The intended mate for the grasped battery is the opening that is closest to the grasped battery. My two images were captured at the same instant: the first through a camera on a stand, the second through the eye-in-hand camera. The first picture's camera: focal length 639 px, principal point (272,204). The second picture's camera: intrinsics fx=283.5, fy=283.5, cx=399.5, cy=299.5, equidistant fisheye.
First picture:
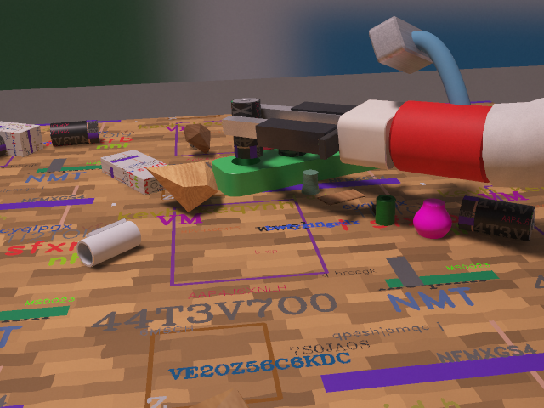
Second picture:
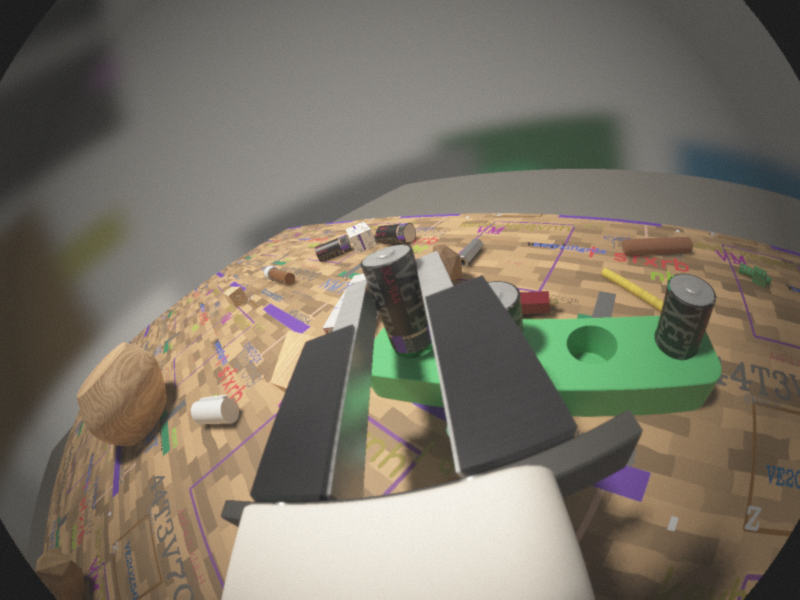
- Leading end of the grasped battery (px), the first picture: (248,155)
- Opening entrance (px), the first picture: (245,160)
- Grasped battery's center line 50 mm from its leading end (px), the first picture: (245,100)
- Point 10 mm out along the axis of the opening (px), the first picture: (245,150)
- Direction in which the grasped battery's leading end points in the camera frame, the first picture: [0.05, 0.95, 0.32]
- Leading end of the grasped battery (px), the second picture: (413,338)
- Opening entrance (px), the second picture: (415,341)
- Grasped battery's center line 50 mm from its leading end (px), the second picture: (385,255)
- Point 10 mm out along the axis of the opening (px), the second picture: (410,328)
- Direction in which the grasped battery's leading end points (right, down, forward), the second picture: [0.28, 0.85, 0.45]
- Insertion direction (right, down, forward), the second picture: [0.32, 0.81, 0.50]
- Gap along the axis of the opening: 5.6 mm
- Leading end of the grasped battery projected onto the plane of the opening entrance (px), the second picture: (416,345)
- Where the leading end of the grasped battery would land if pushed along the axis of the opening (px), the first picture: (249,161)
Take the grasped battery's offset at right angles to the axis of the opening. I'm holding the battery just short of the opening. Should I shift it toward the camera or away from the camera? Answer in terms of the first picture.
I should shift it away from the camera.
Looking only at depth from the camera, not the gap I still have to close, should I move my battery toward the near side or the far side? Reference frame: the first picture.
Toward the far side.
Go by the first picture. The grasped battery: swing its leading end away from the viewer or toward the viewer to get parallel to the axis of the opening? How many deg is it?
Away, 3.6°
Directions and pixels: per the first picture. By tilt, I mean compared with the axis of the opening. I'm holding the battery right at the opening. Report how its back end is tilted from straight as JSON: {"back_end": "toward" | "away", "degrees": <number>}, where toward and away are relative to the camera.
{"back_end": "away", "degrees": 3.6}
